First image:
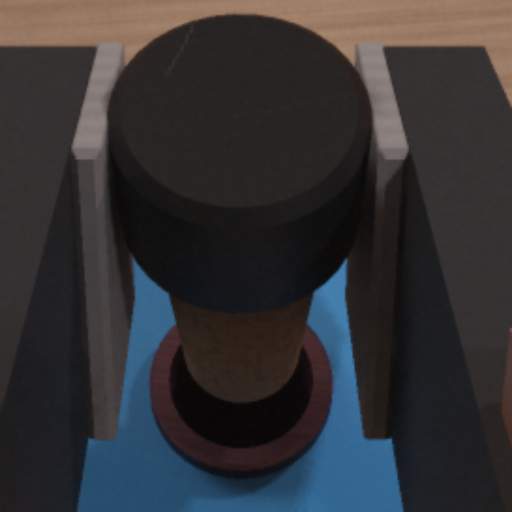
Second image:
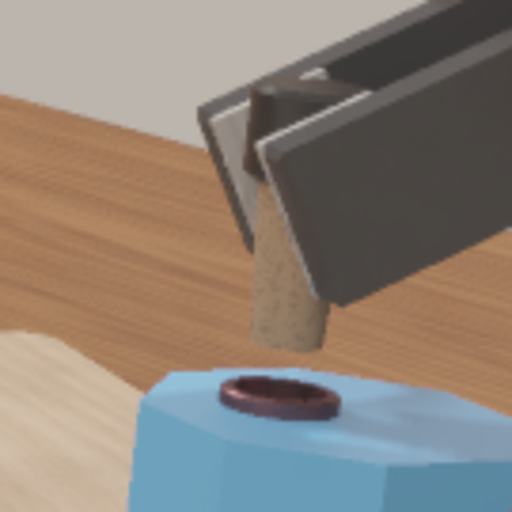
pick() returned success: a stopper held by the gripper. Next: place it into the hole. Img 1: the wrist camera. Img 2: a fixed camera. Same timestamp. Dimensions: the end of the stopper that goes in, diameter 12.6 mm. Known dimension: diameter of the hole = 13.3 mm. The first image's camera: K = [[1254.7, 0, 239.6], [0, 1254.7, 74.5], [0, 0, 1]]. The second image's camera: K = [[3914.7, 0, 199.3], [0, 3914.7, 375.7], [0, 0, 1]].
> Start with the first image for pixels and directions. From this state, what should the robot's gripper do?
It's lined up and straight, so guide it straight in.
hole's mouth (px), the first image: [241, 378]
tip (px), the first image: [241, 347]
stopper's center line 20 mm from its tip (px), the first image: [240, 231]
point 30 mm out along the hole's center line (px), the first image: [240, 208]
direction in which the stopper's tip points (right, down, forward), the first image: [0.01, 0.61, 0.79]
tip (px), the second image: [286, 343]
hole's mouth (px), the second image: [280, 389]
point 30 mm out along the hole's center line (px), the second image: [306, 177]
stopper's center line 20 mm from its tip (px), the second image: [302, 201]
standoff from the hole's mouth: 6.5 mm
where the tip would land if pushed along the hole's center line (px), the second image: [280, 389]
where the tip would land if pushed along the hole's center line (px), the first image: [241, 378]
